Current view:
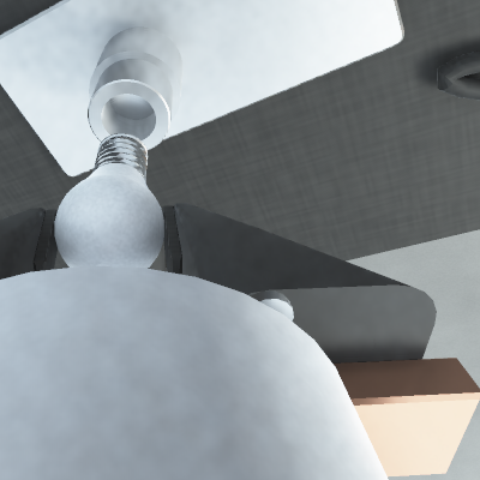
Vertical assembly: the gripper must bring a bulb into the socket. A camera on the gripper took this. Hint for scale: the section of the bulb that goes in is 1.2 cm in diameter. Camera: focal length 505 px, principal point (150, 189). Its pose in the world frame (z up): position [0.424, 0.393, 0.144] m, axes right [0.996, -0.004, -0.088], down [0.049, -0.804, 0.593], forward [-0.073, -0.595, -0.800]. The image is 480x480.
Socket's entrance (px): (128, 119)
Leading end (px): (123, 153)
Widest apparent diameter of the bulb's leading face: 49 px
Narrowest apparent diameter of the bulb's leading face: 40 px
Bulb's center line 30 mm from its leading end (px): (107, 245)
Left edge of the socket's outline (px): (101, 112)
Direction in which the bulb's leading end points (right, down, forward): [0.06, -0.63, 0.77]
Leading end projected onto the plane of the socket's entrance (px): (128, 130)

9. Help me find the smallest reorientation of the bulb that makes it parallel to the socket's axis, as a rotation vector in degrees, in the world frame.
[-3, -2, 0]

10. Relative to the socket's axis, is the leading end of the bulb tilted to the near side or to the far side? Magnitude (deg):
Near side, 2°

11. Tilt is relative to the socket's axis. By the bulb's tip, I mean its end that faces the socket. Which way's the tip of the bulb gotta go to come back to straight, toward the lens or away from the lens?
Away

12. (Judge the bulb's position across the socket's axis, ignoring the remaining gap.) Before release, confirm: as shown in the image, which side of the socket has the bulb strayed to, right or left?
Right

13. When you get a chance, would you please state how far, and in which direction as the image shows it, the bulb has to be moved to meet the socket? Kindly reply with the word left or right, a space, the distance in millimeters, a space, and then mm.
left 0.7 mm

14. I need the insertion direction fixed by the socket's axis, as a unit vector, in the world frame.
[0.00, 0.00, -1.00]

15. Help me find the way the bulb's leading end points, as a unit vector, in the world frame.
[-0.03, 0.05, -1.00]

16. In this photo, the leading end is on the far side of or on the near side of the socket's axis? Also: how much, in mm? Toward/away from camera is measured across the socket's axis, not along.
Far side, 3.2 mm

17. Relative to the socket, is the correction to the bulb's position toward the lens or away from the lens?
Toward the lens
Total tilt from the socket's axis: 3°
